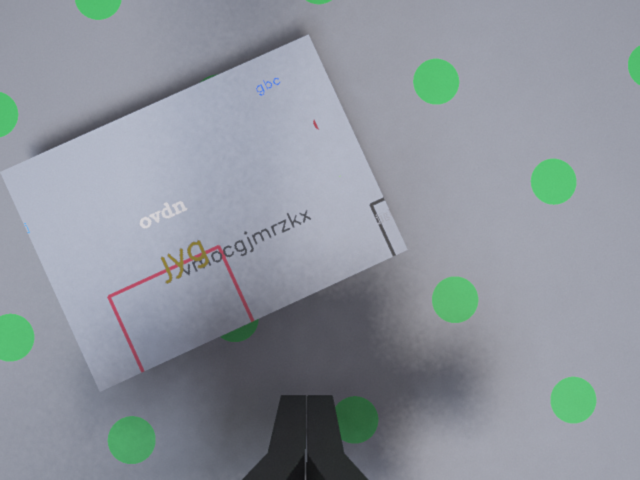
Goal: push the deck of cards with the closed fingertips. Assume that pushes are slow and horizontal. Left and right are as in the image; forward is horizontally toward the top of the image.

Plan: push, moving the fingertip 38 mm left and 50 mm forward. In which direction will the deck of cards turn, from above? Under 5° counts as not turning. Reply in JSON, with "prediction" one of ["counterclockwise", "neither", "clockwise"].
{"prediction": "clockwise"}
